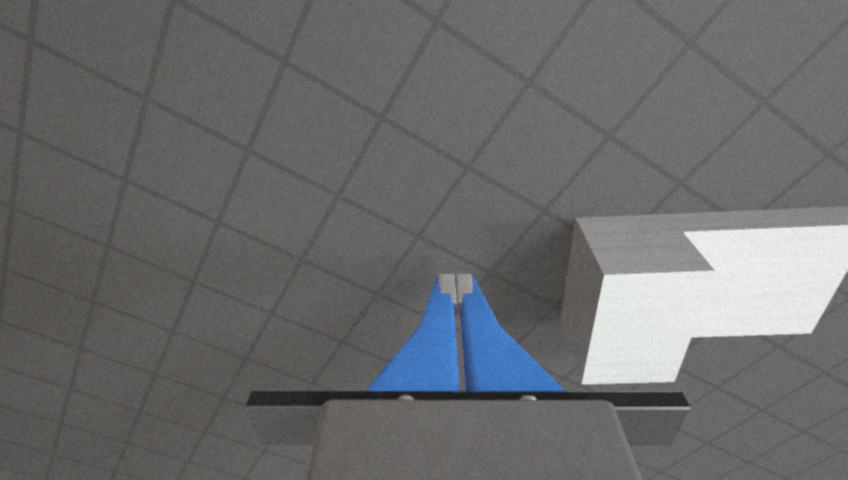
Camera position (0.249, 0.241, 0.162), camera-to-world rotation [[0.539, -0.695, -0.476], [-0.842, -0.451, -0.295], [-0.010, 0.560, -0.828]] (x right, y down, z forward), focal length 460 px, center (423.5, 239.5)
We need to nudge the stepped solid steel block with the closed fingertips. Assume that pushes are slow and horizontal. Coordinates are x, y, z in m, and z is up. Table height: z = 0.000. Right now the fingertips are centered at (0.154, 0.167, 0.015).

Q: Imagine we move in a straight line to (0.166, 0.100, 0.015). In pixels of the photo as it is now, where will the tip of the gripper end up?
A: (595, 327)

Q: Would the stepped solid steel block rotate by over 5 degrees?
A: Yes

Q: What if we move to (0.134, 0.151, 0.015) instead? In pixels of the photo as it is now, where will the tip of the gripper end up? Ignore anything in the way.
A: (459, 326)
